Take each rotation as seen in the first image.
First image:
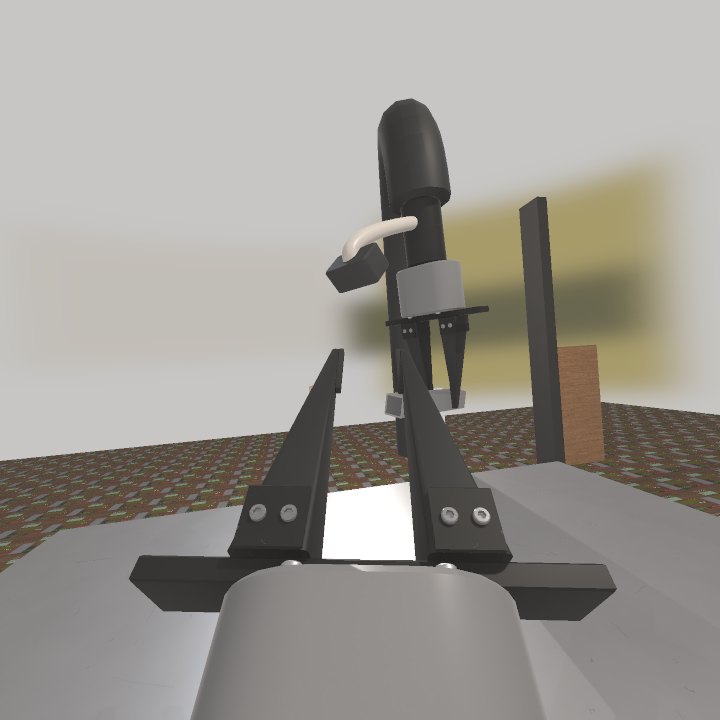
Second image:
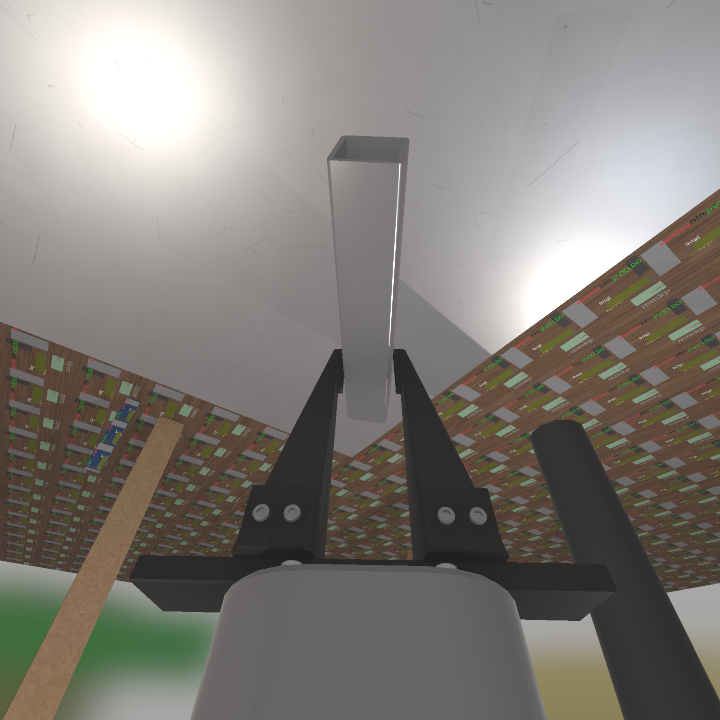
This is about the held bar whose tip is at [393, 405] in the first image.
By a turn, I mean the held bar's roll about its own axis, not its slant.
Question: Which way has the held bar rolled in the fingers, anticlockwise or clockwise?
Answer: clockwise
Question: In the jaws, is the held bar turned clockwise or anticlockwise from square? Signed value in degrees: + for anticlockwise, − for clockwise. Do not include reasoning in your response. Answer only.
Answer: -9
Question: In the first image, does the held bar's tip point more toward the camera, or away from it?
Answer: toward
